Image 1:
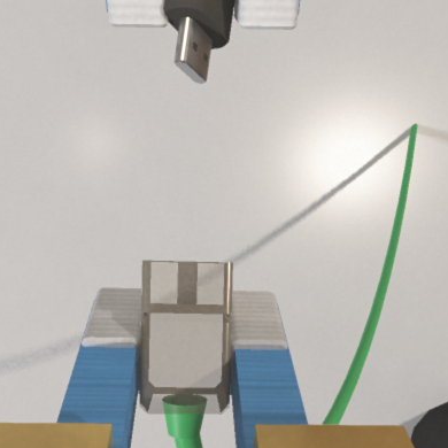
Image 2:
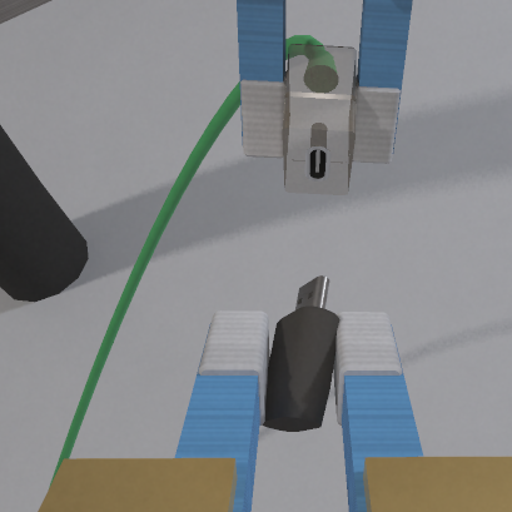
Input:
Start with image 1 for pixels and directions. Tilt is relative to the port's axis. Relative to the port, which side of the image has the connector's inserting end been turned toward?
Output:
Left
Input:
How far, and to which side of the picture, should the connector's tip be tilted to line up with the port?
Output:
6.8° to the right
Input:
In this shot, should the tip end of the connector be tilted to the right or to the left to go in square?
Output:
It should be tilted to the right.
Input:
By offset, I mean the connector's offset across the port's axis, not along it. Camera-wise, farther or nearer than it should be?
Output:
Nearer
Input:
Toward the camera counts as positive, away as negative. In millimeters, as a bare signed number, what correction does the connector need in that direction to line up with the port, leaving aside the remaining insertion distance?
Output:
-4.7
